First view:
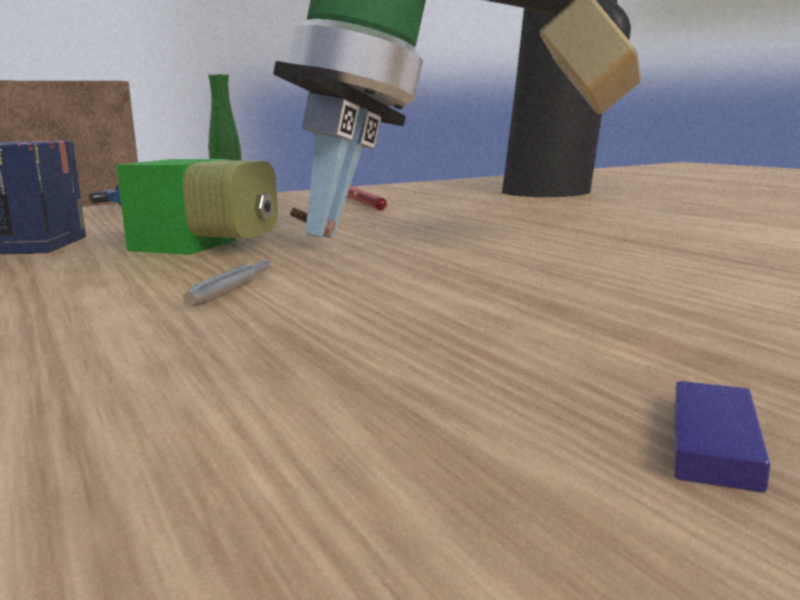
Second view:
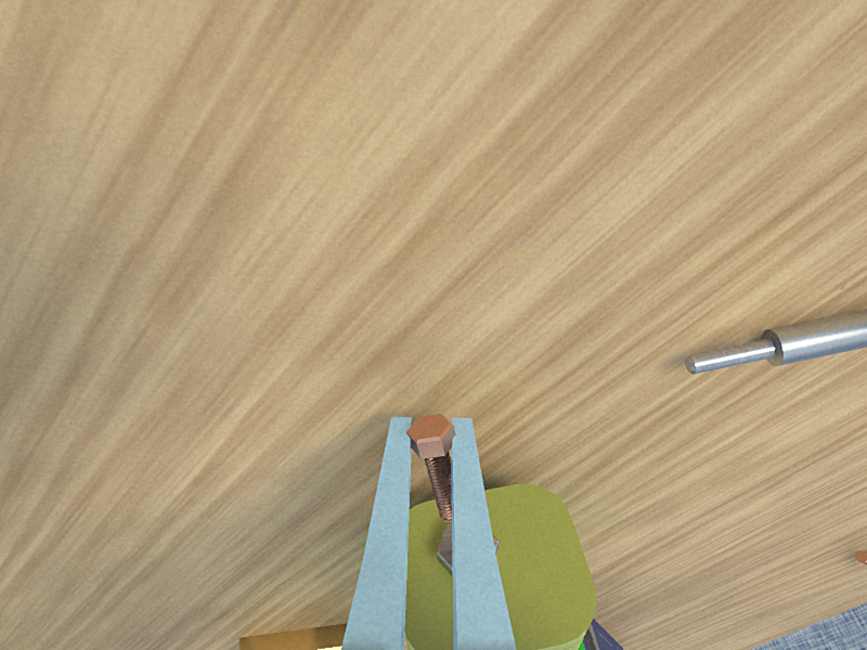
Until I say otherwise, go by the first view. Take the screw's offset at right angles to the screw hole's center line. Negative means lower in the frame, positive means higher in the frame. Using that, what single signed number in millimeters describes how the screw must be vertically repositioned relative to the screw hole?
+2.1 mm
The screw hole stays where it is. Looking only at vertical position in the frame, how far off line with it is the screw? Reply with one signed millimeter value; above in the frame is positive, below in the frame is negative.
-2.1 mm
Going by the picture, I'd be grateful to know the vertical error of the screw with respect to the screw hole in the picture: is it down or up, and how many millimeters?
Down, 2.1 mm
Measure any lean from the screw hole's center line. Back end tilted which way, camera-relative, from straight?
Away from the camera.
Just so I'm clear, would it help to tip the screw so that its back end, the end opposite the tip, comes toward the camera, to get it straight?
Yes
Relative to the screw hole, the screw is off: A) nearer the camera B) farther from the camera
B
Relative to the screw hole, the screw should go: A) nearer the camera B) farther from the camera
A
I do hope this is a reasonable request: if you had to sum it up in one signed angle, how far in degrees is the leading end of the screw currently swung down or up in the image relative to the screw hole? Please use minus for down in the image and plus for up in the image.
+21°
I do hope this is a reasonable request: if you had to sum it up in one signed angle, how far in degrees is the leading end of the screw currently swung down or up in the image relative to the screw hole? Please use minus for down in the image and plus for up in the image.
+21°
